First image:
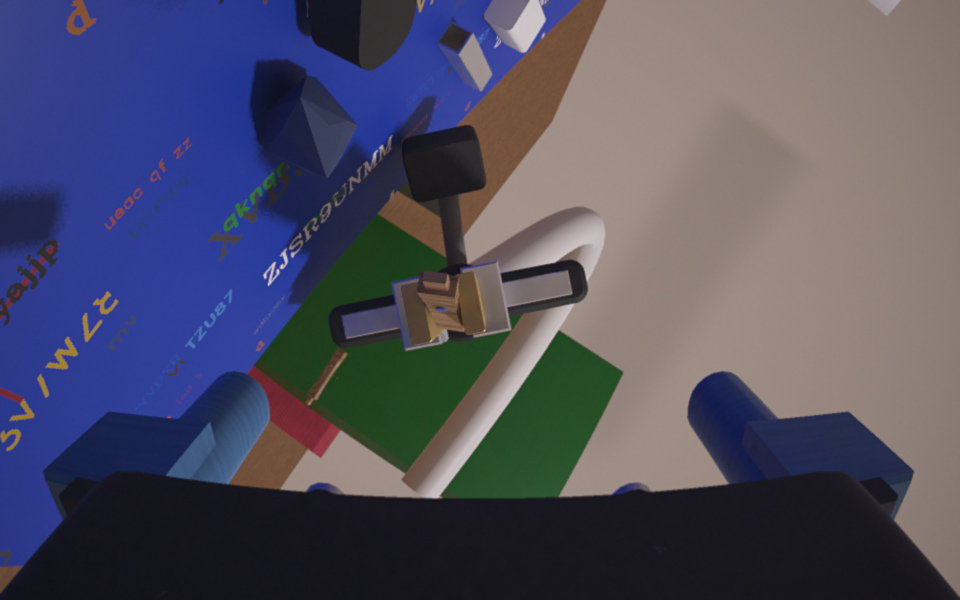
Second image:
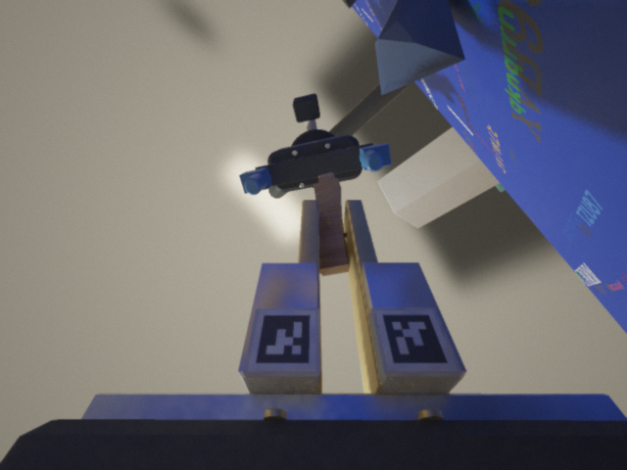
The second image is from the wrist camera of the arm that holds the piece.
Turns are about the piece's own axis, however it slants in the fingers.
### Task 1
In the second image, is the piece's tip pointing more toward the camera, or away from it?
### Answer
away

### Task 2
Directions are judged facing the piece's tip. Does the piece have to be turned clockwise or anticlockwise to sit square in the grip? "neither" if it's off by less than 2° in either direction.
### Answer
anticlockwise
